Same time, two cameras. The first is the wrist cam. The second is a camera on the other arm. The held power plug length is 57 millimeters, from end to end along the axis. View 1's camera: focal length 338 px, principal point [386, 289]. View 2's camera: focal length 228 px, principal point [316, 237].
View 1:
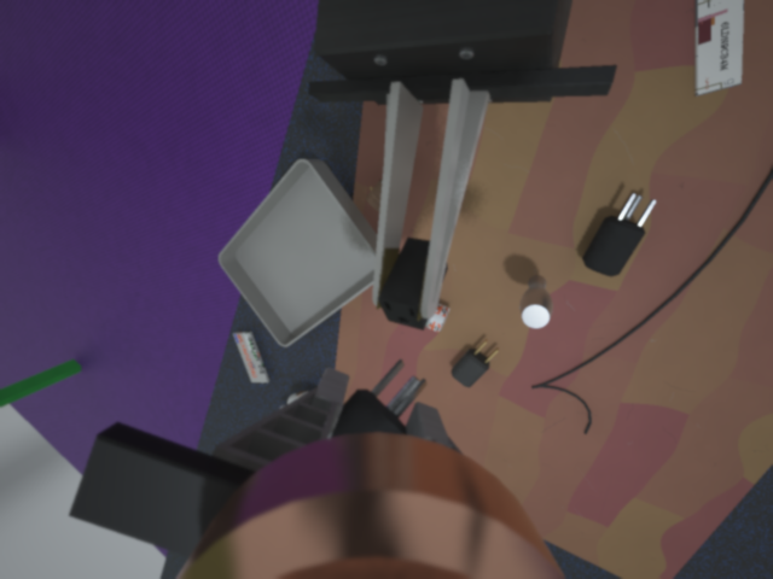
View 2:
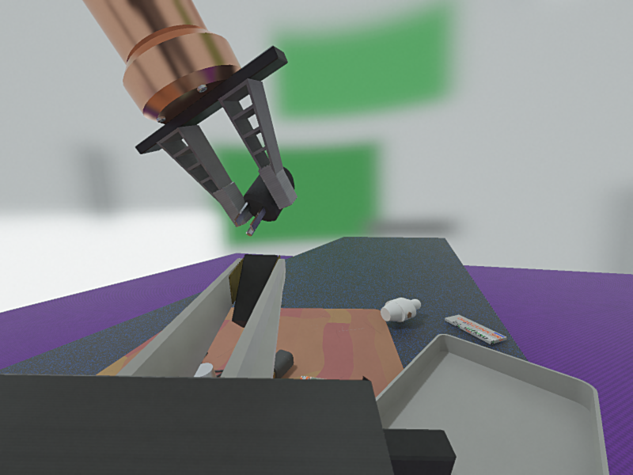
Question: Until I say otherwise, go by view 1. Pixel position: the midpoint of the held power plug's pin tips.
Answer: [415, 374]
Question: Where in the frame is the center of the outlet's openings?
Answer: [401, 314]
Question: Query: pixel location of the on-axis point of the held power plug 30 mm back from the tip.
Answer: [367, 430]
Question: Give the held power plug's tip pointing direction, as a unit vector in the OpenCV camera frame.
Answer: [0.67, -0.69, 0.27]
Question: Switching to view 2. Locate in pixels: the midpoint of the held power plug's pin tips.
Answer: [246, 230]
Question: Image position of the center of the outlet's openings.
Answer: [264, 262]
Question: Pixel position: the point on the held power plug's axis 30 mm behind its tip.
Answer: [265, 200]
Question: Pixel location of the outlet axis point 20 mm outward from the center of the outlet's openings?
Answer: [267, 235]
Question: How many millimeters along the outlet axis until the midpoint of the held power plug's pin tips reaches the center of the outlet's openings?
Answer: 25.2 mm
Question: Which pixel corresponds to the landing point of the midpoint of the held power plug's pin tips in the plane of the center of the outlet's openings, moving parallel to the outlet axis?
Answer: [239, 262]
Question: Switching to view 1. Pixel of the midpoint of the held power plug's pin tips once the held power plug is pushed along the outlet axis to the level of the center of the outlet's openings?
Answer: [434, 324]
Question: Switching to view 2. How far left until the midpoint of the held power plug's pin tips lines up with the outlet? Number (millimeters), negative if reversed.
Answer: -15.2
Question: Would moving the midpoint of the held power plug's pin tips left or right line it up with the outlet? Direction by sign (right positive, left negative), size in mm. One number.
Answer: 15.2
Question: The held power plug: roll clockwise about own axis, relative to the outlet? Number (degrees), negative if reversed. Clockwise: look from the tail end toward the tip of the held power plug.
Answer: 4
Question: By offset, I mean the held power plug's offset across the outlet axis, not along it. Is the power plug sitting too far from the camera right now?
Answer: Yes
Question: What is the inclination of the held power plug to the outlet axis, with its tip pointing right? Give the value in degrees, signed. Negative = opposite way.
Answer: -20
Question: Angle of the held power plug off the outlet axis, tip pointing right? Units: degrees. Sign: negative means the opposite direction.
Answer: -20
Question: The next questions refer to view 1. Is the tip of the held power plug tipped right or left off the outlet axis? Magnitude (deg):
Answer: Right, 19°
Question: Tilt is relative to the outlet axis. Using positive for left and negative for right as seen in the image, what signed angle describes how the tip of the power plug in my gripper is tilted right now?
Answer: -19°
